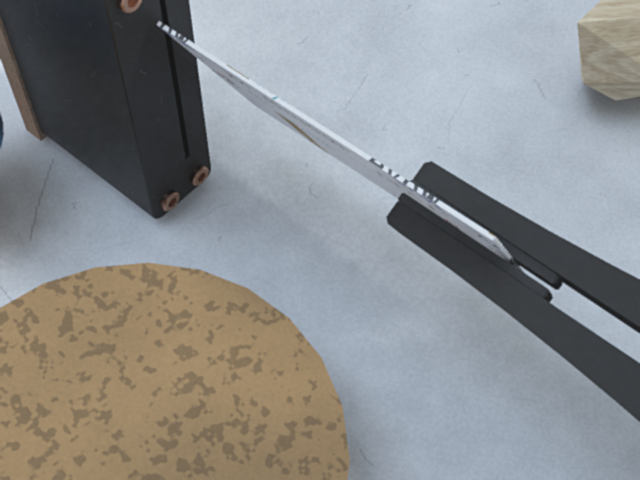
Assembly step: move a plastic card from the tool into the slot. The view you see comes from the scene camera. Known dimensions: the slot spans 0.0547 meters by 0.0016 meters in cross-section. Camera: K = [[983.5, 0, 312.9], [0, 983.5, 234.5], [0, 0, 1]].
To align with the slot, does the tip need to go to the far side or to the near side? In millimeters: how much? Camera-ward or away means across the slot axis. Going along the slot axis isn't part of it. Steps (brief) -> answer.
Tip at (211, 67), slot at (175, 84)
Gap along the axis ≈ 2.5 mm
Pushed straight in, it lands at (204, 62)
Its miss has a component of 11.2 px to the far side
Scale that way ≈ 2.3 px/mm
Offset = 11.2 / 2.3 = 4.9 mm
Final answer: 4.9 mm to the near side
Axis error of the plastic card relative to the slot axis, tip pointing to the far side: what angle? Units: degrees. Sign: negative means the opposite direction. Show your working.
If it were straight, the plastic card would be seen about 59° from end-on
It's seen about 57° from end-on
Its tail end leans 59 - 57 = 2° to the near side, so its tip points to the far side
Final answer: 2
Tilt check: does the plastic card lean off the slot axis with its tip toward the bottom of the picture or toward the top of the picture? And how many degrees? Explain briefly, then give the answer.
Tip at (211, 67)
50 mm back along its center line: (376, 174)
If it were straight, that would be at (376, 178)
The difference has a component of 3.0 px toward the top of the picture
At about 4.61 px/mm, that's 3.0 / 4.61 = 0.7 mm
Its tail end leans asin(0.7 / 50) = 1° that way, so its tip points toward the bottom of the picture
Final answer: 1° down
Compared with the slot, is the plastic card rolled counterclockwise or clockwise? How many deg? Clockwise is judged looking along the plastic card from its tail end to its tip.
29° counterclockwise
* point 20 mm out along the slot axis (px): (238, 128)
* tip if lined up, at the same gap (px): (183, 89)
